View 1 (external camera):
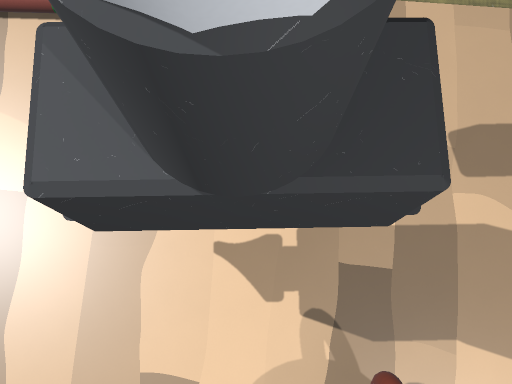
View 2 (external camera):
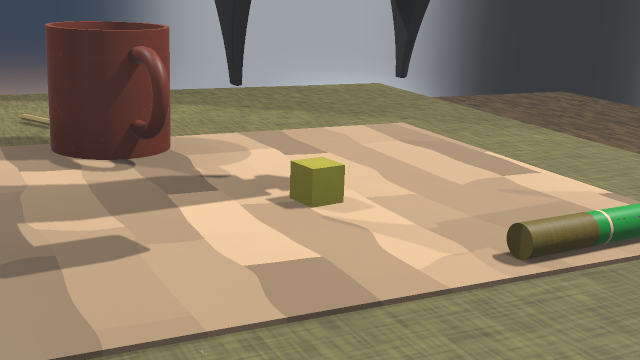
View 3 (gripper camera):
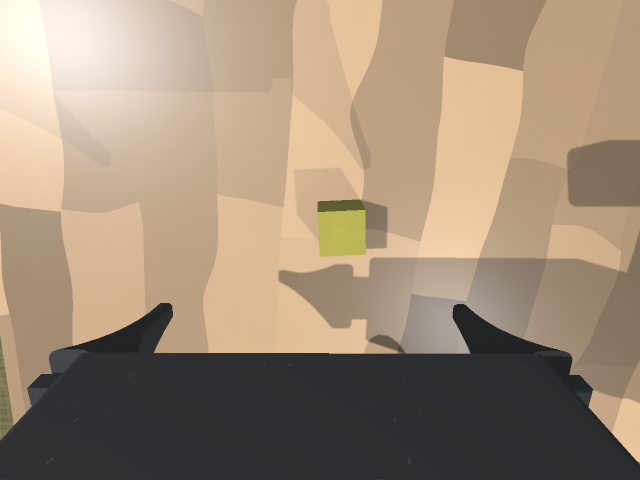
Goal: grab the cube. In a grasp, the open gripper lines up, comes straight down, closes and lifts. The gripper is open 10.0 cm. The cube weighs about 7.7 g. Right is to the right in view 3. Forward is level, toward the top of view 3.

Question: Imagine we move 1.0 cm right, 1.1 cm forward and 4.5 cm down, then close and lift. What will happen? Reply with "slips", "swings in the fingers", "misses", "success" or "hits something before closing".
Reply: success

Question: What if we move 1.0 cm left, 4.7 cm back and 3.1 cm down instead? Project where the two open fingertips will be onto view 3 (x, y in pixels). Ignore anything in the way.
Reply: (184, 369) and (400, 369)

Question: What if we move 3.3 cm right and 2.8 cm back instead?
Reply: (268, 375) and (531, 375)
